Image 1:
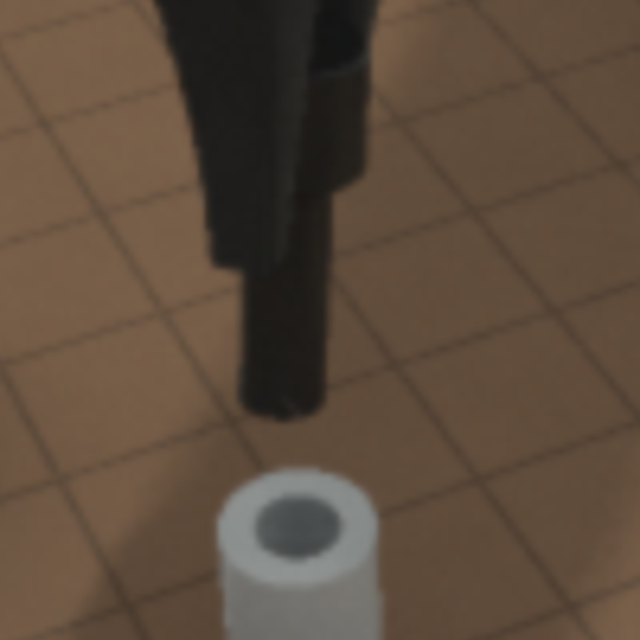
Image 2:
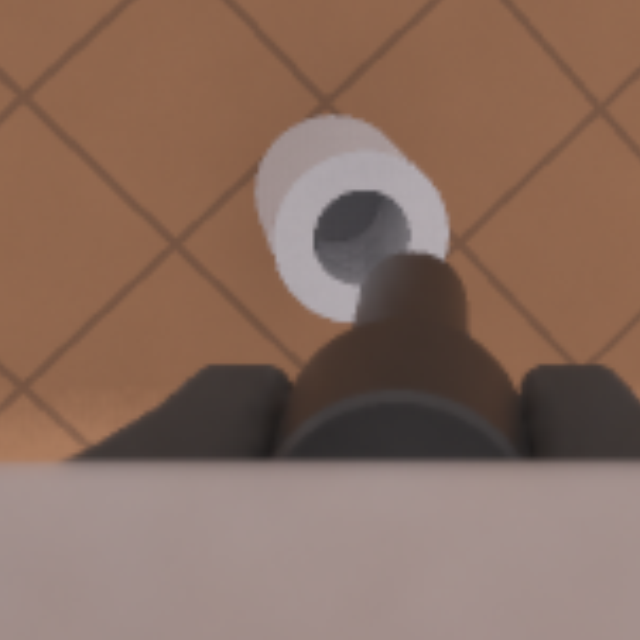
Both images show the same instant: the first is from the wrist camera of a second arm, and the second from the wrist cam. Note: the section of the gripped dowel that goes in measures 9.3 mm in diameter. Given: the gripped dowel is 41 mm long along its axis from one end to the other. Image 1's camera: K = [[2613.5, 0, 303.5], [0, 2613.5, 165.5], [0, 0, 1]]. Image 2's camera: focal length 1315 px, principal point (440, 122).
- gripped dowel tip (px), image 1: (281, 397)
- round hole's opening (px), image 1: (297, 526)
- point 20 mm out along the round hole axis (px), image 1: (290, 395)
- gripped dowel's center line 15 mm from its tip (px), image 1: (285, 273)
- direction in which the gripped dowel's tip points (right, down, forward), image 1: [-0.03, 0.89, 0.45]
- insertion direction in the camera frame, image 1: [0.04, 0.78, 0.62]
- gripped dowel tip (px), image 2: (412, 304)
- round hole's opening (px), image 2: (362, 237)
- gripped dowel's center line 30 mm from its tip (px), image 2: (402, 447)
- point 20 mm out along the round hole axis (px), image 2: (399, 296)
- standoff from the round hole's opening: 2.05 cm
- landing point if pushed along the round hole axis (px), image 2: (372, 243)
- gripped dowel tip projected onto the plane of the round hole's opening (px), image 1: (289, 532)
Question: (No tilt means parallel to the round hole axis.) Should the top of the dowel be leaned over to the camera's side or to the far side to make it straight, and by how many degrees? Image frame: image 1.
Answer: To the camera's side, 12 degrees.
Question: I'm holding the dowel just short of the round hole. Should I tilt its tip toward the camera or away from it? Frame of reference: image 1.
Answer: Away from the camera.
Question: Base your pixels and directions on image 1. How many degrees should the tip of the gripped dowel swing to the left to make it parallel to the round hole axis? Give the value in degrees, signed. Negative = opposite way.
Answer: -5
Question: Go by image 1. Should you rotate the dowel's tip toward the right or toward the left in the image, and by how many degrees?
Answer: Toward the right, 5°
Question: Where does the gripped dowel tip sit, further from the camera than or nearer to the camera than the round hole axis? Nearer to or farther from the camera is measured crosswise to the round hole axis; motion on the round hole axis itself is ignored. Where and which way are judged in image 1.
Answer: nearer
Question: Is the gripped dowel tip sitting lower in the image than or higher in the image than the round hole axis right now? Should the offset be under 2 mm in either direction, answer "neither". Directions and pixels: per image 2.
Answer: neither
